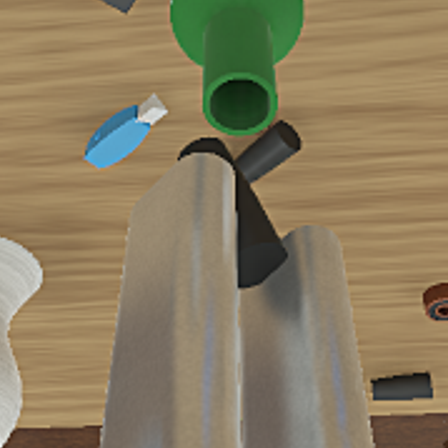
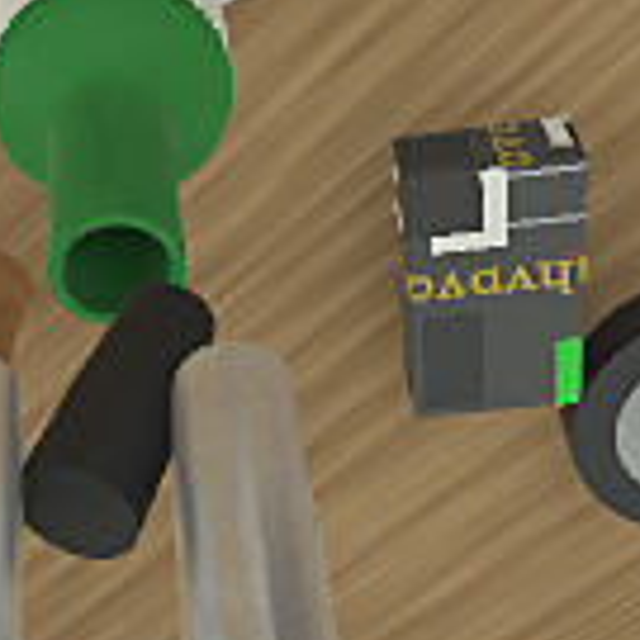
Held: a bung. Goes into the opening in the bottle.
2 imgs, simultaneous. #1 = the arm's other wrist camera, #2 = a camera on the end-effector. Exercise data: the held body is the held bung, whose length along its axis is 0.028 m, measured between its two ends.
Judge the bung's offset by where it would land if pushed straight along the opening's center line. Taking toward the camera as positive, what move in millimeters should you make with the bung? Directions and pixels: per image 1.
1.1 mm
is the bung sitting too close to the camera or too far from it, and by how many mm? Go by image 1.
too far from the camera, 1.1 mm
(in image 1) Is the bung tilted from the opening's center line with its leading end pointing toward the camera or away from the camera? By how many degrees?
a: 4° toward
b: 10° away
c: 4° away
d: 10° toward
d
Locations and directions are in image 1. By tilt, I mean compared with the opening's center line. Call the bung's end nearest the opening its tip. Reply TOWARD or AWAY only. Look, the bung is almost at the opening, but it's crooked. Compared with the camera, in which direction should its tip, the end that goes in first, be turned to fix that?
AWAY
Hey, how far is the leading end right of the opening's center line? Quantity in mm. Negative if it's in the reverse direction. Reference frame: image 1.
-7.6
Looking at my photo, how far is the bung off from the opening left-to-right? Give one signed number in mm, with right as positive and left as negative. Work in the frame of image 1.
-7.6 mm
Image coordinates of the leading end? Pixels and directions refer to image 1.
(201, 155)
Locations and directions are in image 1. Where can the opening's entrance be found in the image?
(240, 105)
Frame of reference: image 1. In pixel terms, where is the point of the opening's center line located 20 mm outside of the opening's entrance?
(241, 163)
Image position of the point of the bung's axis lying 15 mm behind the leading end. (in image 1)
(228, 212)
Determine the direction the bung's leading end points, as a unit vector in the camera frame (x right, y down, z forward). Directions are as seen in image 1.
[-0.33, -0.72, 0.61]
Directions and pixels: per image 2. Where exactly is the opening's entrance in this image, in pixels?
(117, 271)
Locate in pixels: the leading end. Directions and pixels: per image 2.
(170, 318)
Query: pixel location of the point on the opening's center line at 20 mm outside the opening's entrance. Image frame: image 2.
(121, 385)
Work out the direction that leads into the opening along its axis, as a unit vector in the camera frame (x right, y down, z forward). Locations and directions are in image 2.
[0.01, -0.64, 0.77]
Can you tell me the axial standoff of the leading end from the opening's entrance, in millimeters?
16.1 mm
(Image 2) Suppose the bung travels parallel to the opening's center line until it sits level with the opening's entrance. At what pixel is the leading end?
(163, 229)
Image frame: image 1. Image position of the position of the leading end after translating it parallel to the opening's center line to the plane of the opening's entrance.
(203, 109)
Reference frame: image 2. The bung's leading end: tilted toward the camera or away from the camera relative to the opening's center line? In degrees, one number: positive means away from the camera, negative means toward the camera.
-4
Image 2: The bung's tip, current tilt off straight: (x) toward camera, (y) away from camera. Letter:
x
